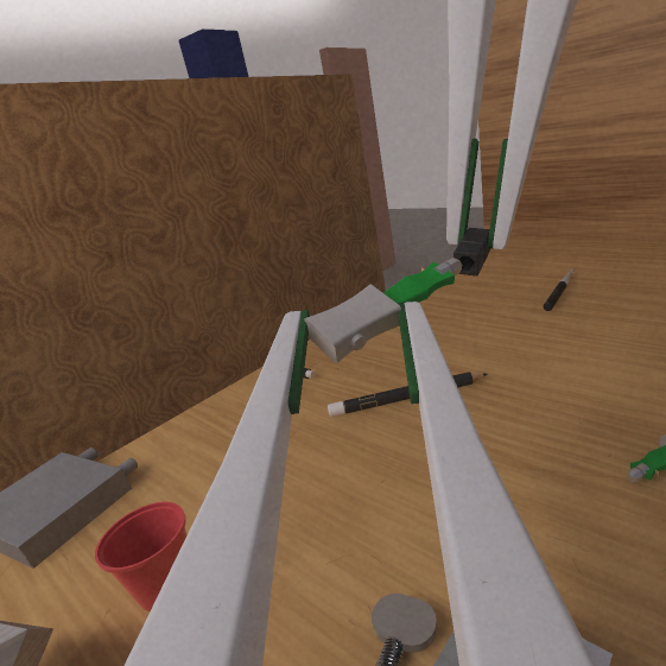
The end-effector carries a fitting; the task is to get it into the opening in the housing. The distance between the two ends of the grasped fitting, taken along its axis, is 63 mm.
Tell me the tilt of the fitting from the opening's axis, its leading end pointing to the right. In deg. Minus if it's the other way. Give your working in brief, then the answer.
Leading end at (457, 264)
50 mm back along its center line: (353, 322)
If it were straight, that would be at (412, 344)
The difference has a component of 64.5 px to the left
At about 3.11 px/mm, that's 64.5 / 3.11 = 20.7 mm
Its back end leans asin(20.7 / 50) = 24° that way, so its leading end points to the right
Answer: +24
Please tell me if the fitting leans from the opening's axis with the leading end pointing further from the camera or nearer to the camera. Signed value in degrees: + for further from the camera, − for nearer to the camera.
-13
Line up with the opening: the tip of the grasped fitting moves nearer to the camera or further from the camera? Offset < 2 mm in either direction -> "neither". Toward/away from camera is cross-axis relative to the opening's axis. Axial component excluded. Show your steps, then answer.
Leading end at (457, 264), opening at (465, 264)
Gap along the axis ≈ 12.7 mm
Pushed straight in, it lands at (466, 249)
Its miss has a component of 13.7 px nearer to the camera
Scale that way ≈ 2.13 px/mm
Offset = 13.7 / 2.13 = 6.4 mm
Answer: Further
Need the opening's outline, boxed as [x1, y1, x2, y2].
[457, 256, 474, 271]
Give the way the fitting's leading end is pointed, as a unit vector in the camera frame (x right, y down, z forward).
[0.76, -0.46, 0.46]
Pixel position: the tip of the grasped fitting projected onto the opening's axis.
(457, 280)
